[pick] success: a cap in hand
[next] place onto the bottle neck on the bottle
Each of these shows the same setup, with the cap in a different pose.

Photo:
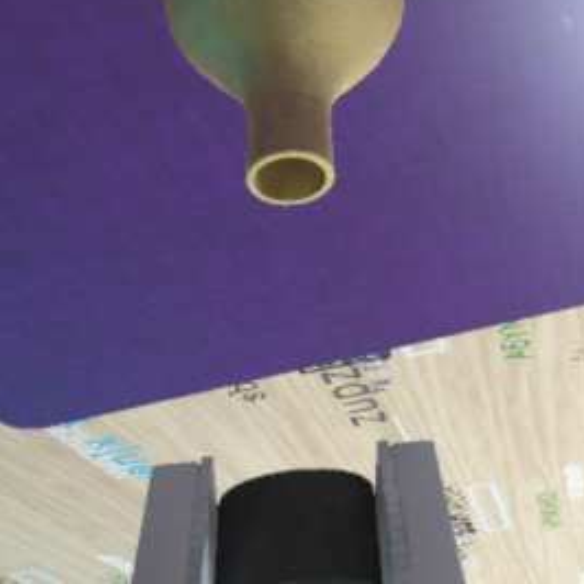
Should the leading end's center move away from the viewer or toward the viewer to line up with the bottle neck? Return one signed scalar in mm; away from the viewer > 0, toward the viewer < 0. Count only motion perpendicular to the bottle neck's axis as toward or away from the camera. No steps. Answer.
0.0
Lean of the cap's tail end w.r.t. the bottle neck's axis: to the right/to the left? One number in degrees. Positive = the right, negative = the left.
0
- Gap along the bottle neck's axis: 53.5 mm

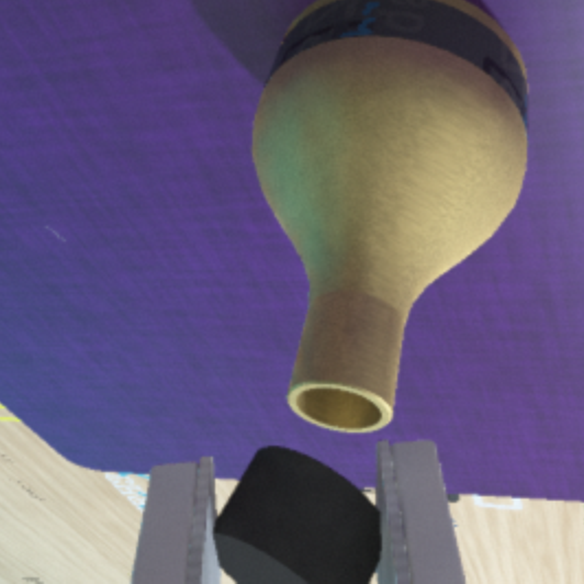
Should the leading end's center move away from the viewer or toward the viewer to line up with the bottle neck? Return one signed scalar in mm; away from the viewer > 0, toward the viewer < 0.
+4.8
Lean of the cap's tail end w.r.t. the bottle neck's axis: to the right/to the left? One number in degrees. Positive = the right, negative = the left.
-18
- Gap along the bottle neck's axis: 13.9 mm

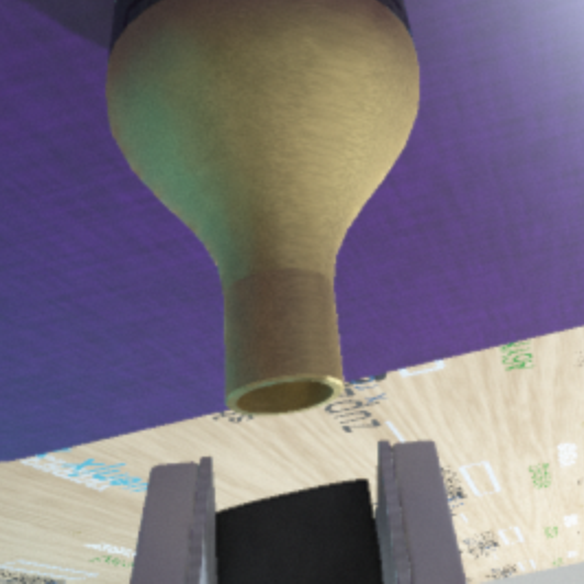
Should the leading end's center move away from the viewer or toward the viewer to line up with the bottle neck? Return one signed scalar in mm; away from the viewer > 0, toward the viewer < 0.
-5.8
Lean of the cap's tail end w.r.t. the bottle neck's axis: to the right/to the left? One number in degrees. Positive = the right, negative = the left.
+4
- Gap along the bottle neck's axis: 11.0 mm

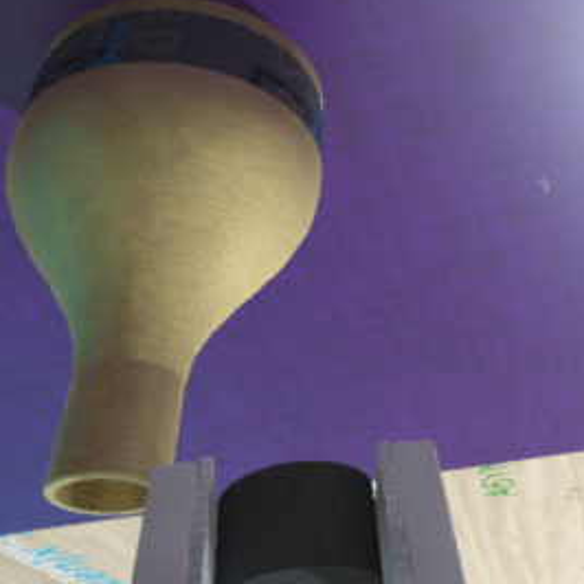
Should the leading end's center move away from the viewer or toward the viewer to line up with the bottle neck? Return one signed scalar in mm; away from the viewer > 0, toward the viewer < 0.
+5.7
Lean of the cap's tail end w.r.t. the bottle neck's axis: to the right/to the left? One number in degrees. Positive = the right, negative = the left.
+4
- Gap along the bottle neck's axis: 1.3 mm

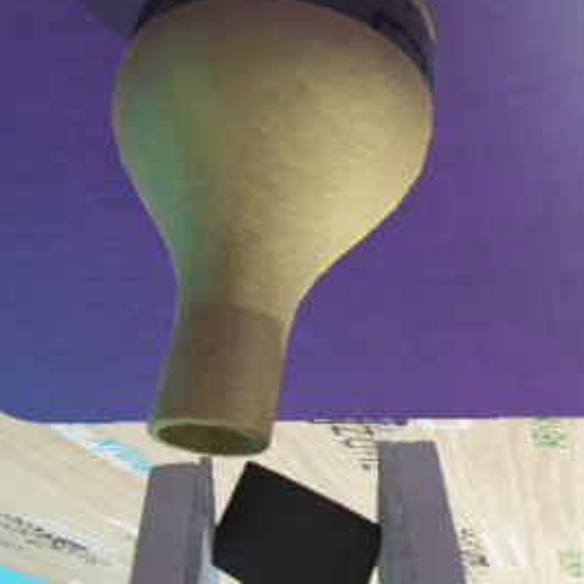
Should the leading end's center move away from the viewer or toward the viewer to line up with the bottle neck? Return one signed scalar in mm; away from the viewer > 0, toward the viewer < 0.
-5.4
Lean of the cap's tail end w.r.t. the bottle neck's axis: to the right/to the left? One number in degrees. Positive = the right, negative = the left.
-18
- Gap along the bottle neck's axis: 3.8 mm

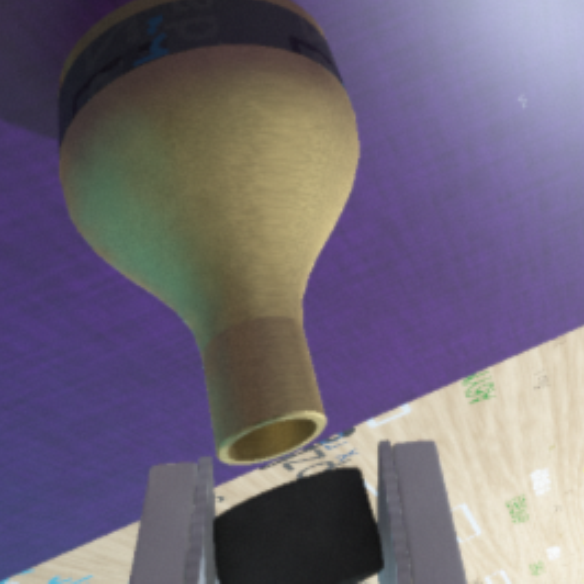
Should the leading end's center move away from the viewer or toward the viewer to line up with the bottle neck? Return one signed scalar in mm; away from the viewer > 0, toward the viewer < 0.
+5.3
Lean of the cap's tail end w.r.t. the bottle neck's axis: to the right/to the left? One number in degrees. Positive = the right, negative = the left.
+1
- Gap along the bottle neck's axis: 9.4 mm

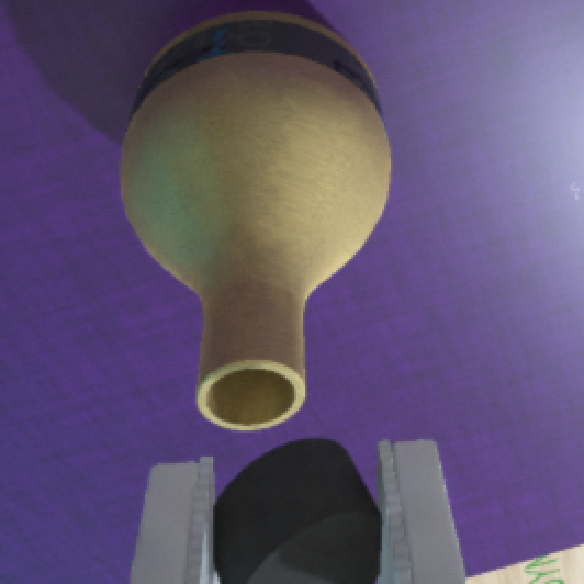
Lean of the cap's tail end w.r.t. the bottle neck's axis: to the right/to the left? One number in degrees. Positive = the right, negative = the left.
+21
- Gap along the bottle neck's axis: 15.9 mm

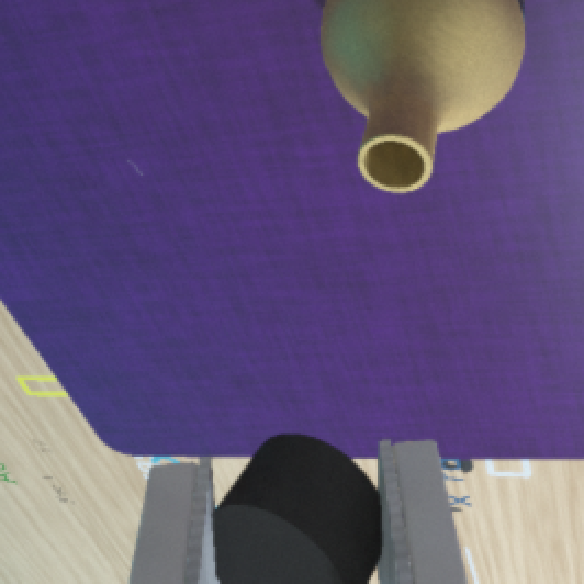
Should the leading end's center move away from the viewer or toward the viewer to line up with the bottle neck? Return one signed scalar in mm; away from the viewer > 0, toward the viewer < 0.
+2.9
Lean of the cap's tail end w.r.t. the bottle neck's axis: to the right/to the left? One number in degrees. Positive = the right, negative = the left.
-17
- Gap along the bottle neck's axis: 73.1 mm
